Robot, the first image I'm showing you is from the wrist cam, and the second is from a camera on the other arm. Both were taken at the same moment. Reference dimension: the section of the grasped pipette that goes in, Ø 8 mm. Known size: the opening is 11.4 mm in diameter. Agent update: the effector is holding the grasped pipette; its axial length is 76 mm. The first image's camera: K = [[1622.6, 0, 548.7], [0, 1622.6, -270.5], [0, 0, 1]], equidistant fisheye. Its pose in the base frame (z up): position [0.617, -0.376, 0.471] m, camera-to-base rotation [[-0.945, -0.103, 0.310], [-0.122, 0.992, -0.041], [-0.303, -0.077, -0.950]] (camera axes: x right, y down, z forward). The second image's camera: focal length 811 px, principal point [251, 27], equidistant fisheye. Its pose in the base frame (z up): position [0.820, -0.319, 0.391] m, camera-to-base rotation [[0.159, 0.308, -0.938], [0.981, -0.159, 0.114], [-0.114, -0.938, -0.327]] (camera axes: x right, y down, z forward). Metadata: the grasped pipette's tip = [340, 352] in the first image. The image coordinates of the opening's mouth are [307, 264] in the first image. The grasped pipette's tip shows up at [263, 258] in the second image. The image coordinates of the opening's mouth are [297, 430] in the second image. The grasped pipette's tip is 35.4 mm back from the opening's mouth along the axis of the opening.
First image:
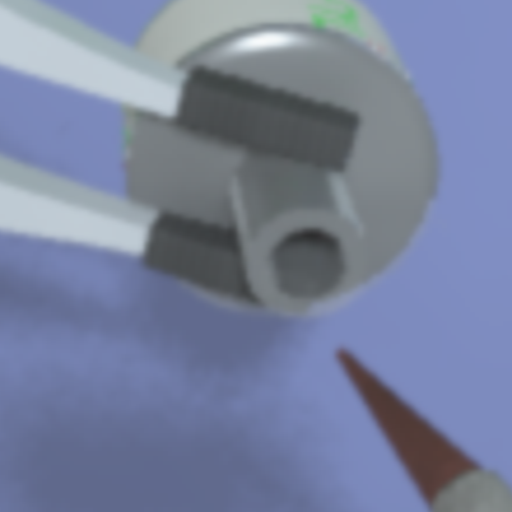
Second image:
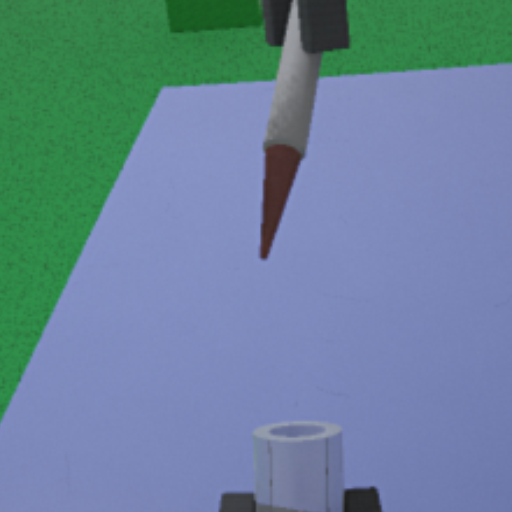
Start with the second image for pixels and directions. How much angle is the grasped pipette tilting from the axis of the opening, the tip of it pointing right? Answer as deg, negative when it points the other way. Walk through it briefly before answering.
Tip at [263, 258]
50 mm back along its center line: [299, 67]
If it were straight, that would be at [254, 12]
The difference has a component of 44.1 px right
At about 4.56 px/mm, that's 44.1 / 4.56 = 9.7 mm
Its tail end leans asin(9.7 / 50) = 11° that way, so its tip points left
Final answer: -11

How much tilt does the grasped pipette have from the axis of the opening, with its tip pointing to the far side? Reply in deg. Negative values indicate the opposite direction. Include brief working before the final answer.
If it were straight, the grasped pipette would be seen about 89° from end-on
It's seen about 117° from end-on
Its tail end leans 117 - 89 = 28° to the far side, so its tip points to the near side
Final answer: -28

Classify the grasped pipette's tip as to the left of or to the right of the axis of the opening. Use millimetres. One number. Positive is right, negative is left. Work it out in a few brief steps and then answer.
Tip at [263, 258], opening at [297, 430]
Gap along the axis ≈ 35.4 mm
Pushed straight in, it lands at [269, 433]
Its miss has a component of 27.8 px left
Scale that way ≈ 5.11 px/mm
Offset = 27.8 / 5.11 = 5.4 mm
Final answer: -5.4
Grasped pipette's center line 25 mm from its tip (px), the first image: [460, 492]
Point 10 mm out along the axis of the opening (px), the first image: [316, 296]
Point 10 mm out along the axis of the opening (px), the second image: [295, 382]
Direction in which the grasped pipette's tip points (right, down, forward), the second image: [-0.18, 0.71, -0.68]
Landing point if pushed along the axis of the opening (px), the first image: [304, 228]

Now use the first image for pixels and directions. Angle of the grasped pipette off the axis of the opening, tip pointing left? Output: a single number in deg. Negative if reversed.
19

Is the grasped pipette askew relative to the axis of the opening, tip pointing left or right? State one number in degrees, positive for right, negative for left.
-19
